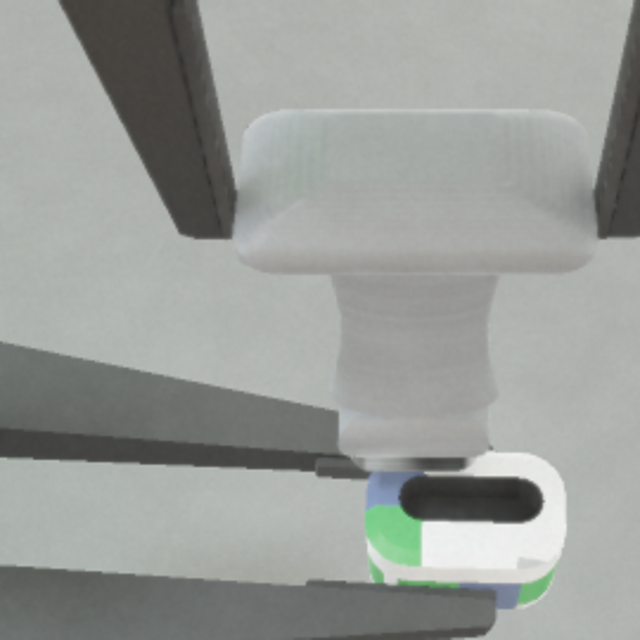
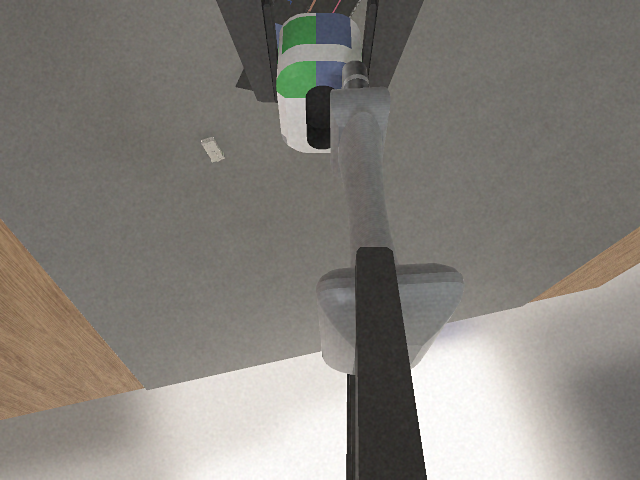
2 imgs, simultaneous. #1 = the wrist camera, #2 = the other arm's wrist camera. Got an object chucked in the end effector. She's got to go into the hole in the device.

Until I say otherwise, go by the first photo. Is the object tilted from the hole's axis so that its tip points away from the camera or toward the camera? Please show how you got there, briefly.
If it were straight, the object would be seen about 30° from end-on
It's seen about 33° from end-on
Its tail end leans 33 - 30 = 3° away from the camera, so its tip points toward the camera
Final answer: Toward
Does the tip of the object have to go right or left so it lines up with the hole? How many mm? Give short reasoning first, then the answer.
Tip at [413, 457], hole at [471, 499]
Gap along the axis ≈ 0.3 mm
Pushed straight in, it lands at [413, 458]
Its miss has a component of 59.6 px left
Scale that way ≈ 5.89 px/mm
Offset = 59.6 / 5.89 = 10.1 mm
Final answer: 10.1 mm right
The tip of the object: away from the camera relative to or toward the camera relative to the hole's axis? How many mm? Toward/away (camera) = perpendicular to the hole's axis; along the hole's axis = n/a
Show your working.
The first photo: tip at [413, 457], hole at [471, 499]
The second photo: tip at [352, 93], hole at [322, 120]
Let g be the gap along the axis, d the offset away from the first photo's camera, and s the offset to the right in the first photo
s ≈ -10.1 mm
In the first photo it looks 6.1 mm out along the axis: 0.46 g + 0.88 d + 0.05 s = 6.1
In the second photo it looks -6.5 mm out along the axis: 0.73 g + 0.02 d + 0.68 s = -6.5
Solving: g = 0.3 mm, d = 7.3 mm
Final answer: 7.3 mm away
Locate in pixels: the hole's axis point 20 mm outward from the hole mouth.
[477, 438]
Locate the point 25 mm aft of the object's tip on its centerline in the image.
[414, 367]
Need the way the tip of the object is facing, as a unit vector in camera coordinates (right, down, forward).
[0.01, 0.45, 0.89]
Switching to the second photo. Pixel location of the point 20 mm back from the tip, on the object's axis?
[360, 156]
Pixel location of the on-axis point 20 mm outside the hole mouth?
[322, 181]
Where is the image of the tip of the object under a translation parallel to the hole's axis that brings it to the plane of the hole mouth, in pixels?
[352, 92]
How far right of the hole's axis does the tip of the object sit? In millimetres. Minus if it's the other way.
8.1
